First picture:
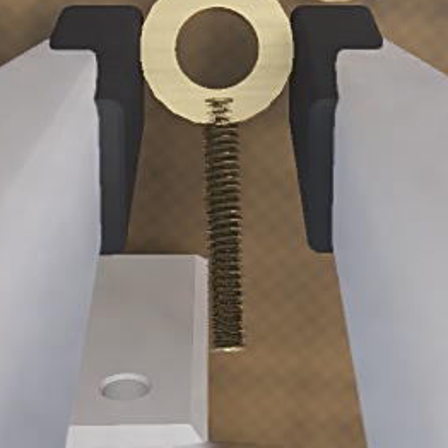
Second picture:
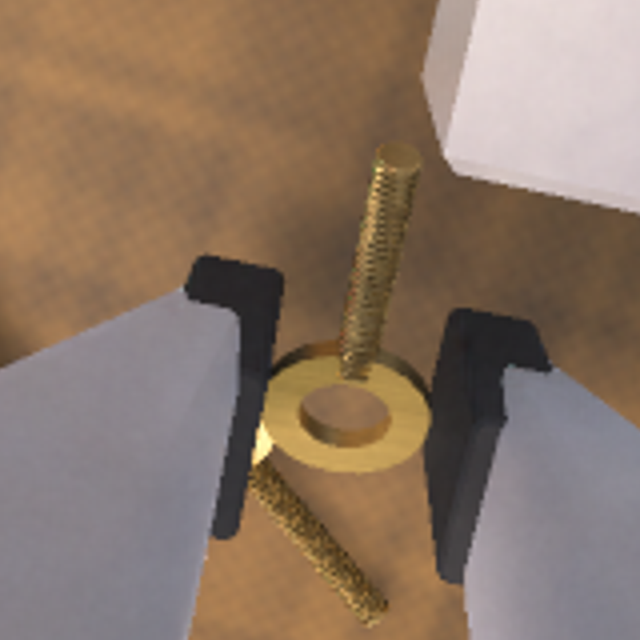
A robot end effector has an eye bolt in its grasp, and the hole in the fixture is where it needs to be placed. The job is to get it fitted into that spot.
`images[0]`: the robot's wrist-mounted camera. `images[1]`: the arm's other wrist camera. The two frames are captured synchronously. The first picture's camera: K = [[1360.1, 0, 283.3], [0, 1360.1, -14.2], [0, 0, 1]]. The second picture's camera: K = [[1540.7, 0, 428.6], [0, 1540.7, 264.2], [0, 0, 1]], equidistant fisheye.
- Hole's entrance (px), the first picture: (125, 386)
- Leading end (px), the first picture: (228, 351)
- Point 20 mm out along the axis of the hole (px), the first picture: (121, 192)
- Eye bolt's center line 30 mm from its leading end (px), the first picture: (217, 55)
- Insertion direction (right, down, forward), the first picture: [-0.01, 0.97, 0.22]
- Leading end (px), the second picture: (399, 155)
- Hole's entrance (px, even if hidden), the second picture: (529, 172)
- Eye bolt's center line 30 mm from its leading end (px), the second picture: (346, 404)
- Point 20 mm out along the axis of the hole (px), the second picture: (471, 406)
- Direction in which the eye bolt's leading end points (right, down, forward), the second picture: [0.18, -0.73, -0.66]
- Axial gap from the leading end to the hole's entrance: 1.6 mm
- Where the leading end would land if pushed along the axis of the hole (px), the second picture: (404, 137)
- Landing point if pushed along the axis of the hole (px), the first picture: (228, 365)
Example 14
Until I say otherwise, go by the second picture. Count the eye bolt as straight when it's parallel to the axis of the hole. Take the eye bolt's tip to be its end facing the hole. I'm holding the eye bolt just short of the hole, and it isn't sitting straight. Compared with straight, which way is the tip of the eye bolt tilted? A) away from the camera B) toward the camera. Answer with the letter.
B
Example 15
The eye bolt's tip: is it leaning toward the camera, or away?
toward
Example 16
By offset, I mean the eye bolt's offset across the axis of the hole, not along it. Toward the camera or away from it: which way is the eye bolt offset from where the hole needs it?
Away
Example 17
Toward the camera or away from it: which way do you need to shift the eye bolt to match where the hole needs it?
Toward
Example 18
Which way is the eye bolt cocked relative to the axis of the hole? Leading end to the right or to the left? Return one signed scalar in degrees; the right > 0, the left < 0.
+1
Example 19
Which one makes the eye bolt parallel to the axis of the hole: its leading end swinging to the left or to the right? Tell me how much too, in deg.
Left, 1°
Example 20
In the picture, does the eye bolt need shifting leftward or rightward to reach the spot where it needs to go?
It needs shifting rightward.
